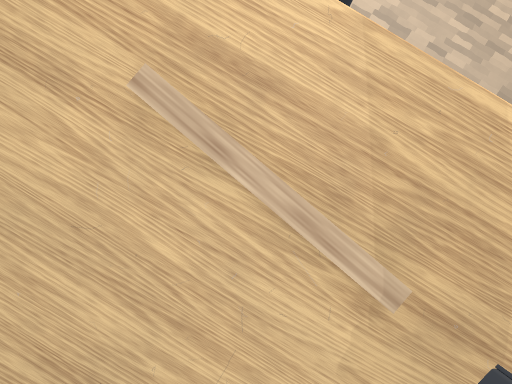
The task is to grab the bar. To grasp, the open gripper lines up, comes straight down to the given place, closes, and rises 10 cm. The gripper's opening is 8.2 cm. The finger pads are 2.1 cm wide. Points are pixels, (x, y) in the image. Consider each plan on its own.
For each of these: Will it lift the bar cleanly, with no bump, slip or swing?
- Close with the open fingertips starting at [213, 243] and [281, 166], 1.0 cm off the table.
Yes.
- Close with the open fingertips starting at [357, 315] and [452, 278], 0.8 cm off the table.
No.
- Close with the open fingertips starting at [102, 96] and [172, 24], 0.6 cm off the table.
No.
